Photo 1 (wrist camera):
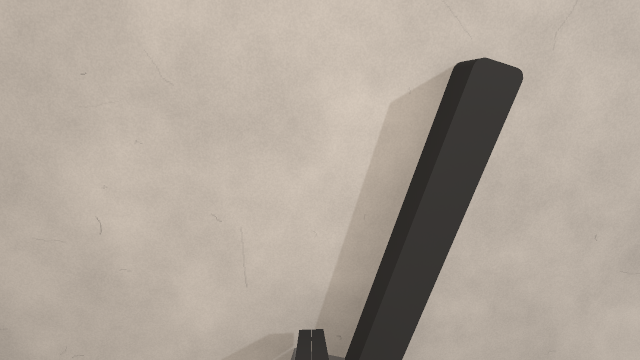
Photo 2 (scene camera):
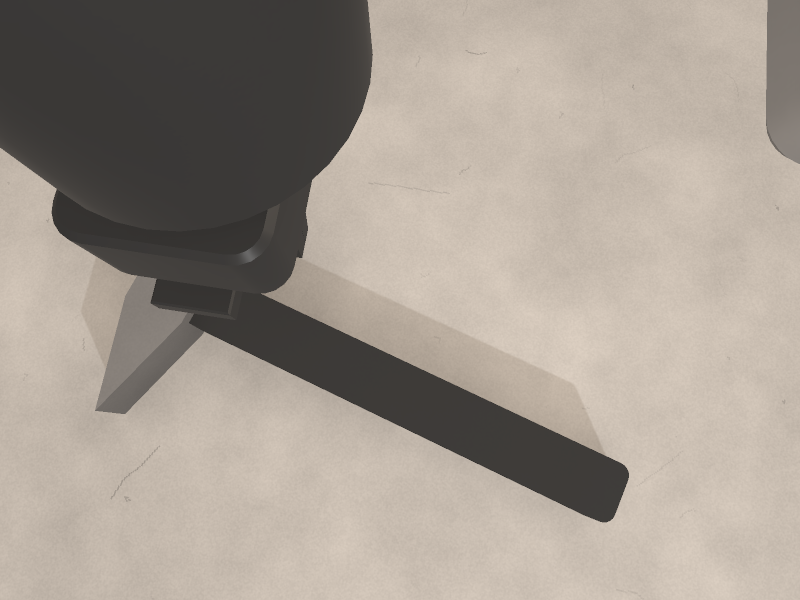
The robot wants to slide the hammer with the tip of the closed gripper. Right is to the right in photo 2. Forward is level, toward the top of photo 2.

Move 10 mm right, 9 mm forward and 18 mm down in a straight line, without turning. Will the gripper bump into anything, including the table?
Yes
